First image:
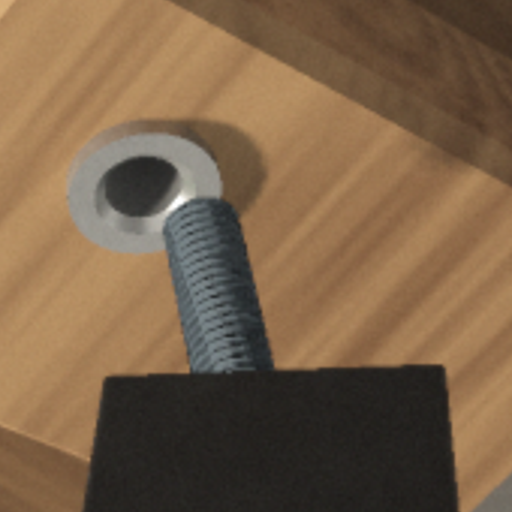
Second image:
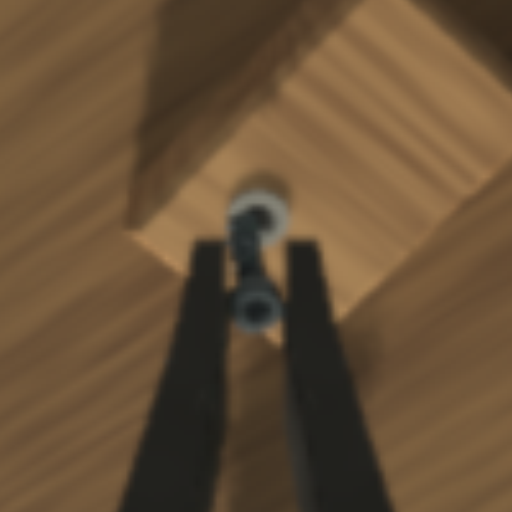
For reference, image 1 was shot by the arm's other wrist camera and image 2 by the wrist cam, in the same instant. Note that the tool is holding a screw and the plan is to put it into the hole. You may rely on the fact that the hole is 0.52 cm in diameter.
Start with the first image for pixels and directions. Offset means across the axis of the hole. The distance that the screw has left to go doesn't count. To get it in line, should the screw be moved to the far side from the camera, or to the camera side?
To the far side from the camera, 2.6 mm.
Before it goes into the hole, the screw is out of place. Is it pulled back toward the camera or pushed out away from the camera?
Pulled back
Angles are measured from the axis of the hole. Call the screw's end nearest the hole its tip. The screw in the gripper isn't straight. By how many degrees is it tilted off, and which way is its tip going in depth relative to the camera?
3.3°, tip toward the camera
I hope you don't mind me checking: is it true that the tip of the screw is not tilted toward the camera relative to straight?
No
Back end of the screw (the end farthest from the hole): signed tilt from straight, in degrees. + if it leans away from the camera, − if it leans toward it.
3.3°
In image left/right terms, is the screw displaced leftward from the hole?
No
